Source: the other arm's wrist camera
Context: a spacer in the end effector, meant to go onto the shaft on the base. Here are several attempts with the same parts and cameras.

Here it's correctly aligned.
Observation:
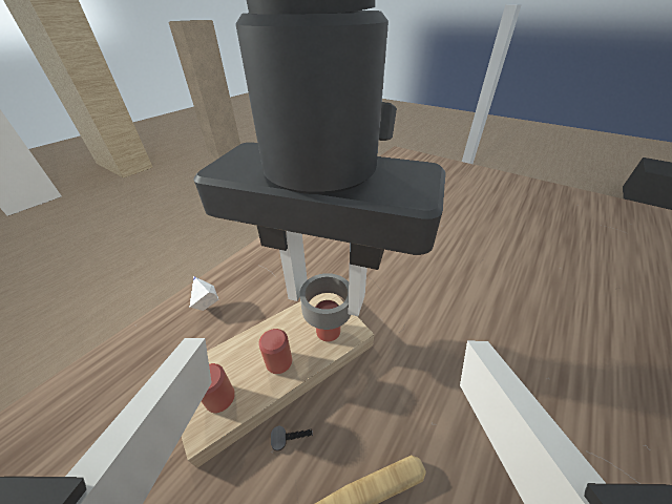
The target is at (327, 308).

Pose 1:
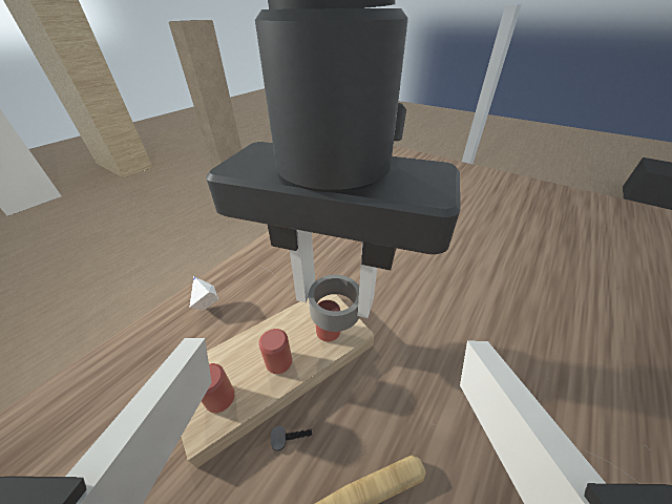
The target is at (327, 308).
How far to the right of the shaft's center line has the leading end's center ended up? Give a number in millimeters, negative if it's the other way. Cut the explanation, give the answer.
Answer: 6.4
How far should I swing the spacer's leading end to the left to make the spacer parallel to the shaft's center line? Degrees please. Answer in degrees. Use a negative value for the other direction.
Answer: -1

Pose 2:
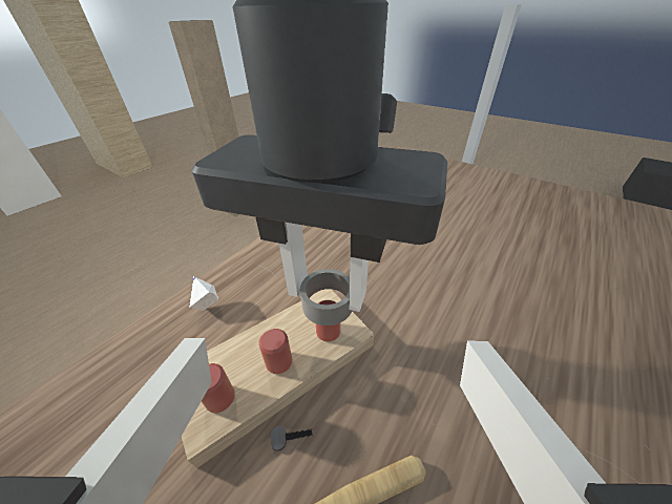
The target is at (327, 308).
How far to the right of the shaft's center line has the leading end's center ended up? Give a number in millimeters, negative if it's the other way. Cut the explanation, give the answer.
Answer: 0.8
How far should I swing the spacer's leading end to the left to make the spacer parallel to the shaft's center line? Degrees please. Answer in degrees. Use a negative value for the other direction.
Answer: 0

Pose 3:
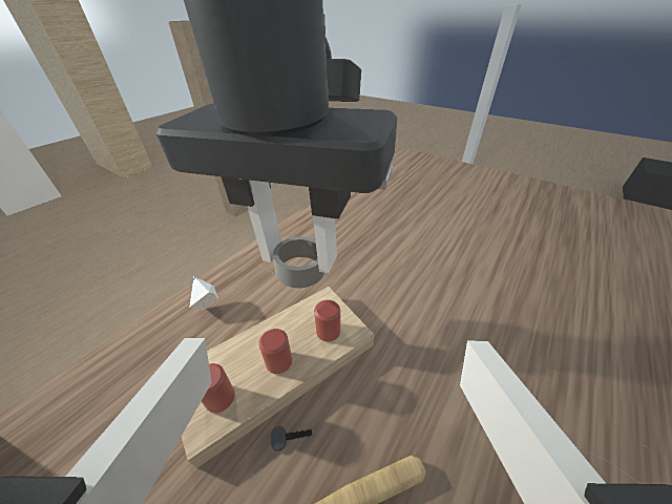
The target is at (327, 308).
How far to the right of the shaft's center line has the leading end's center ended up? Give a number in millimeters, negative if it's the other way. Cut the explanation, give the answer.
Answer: -18.8
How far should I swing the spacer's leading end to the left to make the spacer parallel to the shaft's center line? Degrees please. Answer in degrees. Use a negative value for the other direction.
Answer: -3

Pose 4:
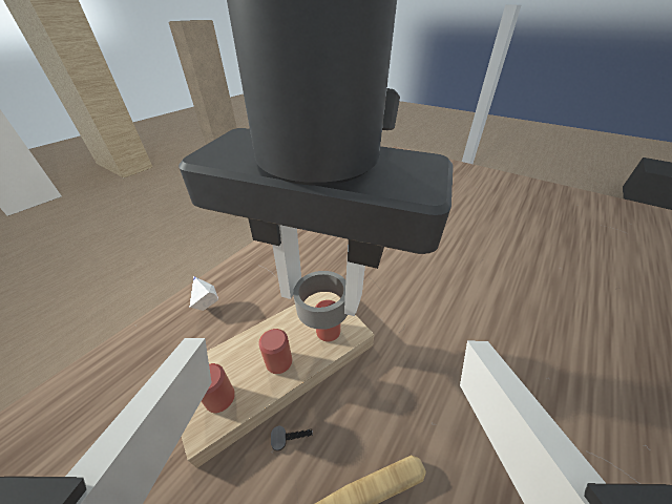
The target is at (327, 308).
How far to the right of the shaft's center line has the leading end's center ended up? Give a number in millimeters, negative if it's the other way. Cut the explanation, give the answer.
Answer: -3.1
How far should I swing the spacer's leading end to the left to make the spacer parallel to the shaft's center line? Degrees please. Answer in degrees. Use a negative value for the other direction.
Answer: 2

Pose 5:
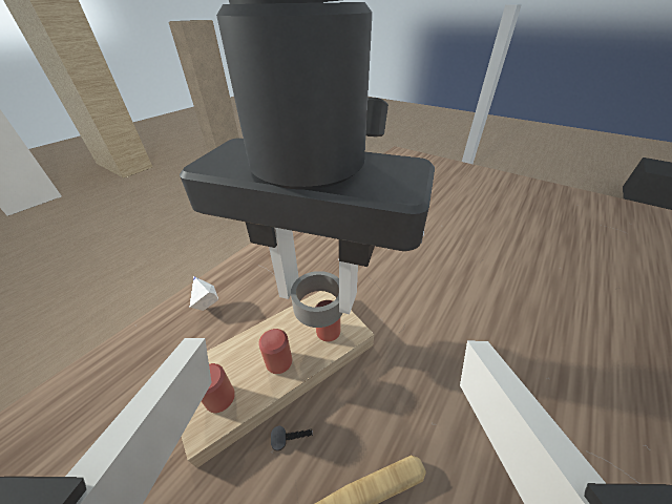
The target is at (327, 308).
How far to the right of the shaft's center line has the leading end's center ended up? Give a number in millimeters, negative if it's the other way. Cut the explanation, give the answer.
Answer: -6.5
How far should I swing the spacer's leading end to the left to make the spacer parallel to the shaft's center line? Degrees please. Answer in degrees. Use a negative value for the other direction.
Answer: 0

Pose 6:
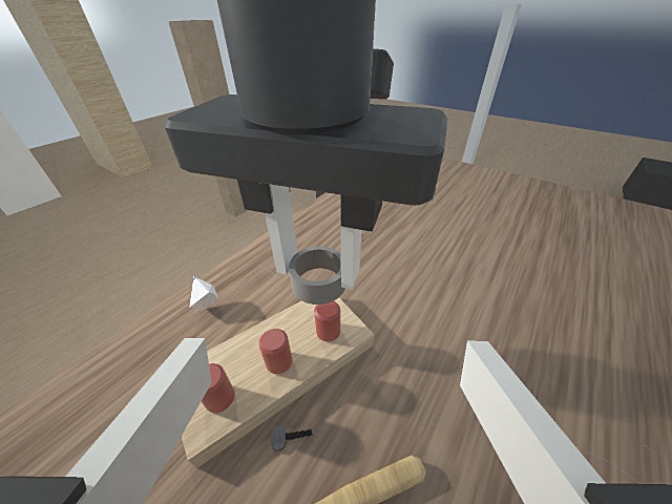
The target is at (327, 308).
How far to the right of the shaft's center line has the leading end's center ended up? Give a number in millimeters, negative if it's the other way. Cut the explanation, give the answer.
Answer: -5.0
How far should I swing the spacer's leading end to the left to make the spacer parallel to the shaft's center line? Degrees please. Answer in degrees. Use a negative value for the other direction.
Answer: 0

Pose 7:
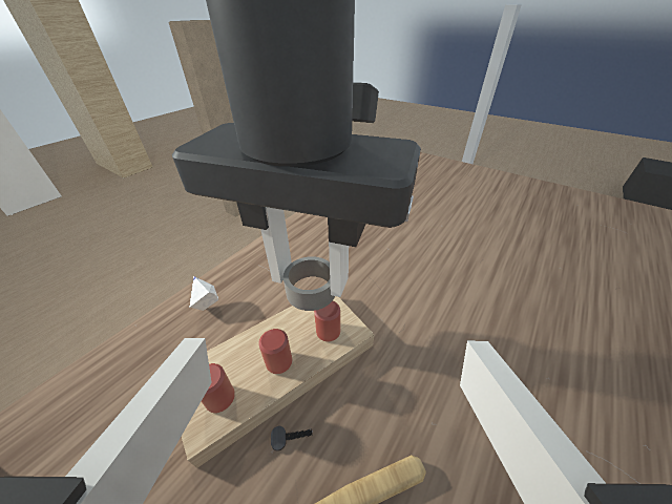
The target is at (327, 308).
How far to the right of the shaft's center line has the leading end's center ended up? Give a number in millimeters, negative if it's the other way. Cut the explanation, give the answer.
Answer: -11.6
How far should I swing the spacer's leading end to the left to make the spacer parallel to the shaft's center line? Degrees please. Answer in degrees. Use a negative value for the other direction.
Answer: 0
